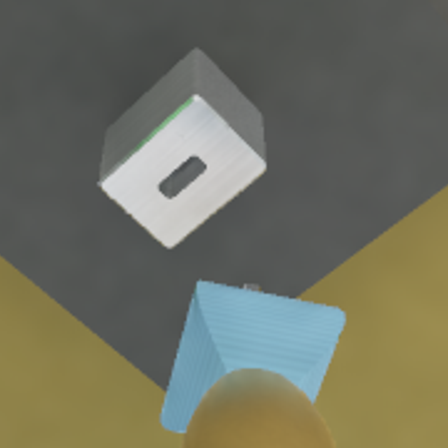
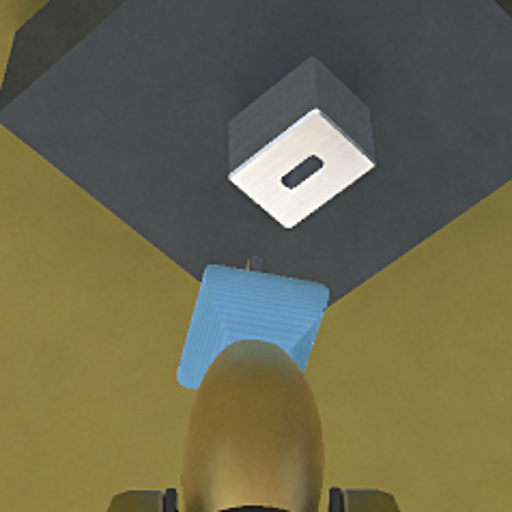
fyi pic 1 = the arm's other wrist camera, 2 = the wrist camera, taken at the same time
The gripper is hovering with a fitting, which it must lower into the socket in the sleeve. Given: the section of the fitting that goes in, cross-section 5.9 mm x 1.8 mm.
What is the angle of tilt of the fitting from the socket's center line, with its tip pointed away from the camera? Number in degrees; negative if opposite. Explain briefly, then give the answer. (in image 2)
If it were straight, the fitting would be seen about 40° from end-on
It's seen about 40° from end-on
Its back end leans 40 - 40 = 0°
=> 0
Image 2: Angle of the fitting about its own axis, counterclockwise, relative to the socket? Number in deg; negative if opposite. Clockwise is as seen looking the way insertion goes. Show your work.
Across its tip, its midline runs from (243, 273) to (258, 275)
Matched to the socket, that would run from (246, 270) to (256, 278)
So it's rolled about 34° counterclockwise
=> 34
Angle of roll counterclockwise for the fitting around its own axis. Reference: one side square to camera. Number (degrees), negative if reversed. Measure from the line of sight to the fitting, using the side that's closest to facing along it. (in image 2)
-13
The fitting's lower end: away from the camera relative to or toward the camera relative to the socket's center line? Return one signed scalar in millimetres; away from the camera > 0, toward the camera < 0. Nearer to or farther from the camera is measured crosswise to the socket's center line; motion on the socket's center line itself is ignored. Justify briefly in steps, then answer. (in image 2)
Image 2: tip at (251, 274), socket at (302, 172)
Image 1: tip at (246, 305), socket at (181, 177)
Let g be the gap along the axis, d the offset away from image 2's camera, and s the offset to the right in image 2
s ≈ -7.2 mm
In image 2 it looks 12.3 mm out along the axis: 0.58 g + 0.81 d + 0.03 s = 12.3
In image 1 it looks 13.0 mm out along the axis: 0.47 g - 0.88 d + 0.07 s = 13.0
Solving: g = 24.6 mm, d = -2.2 mm
=> -2.2
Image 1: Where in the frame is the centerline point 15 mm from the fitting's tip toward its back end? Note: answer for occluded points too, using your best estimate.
(250, 392)
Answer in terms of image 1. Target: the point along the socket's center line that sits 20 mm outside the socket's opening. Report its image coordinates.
(179, 265)
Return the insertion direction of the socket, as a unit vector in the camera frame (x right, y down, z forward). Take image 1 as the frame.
[0.00, -0.68, 0.74]
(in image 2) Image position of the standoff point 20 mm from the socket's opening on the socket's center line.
(307, 262)
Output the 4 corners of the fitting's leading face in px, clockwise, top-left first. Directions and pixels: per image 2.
(249, 255), (263, 257), (252, 293), (238, 290)
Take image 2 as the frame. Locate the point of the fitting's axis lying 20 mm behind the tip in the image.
(251, 387)
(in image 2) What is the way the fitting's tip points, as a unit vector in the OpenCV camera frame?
[-0.01, -0.59, 0.81]
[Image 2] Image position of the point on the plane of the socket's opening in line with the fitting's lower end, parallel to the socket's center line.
(250, 161)
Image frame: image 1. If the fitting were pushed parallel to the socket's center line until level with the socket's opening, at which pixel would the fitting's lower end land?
(240, 192)
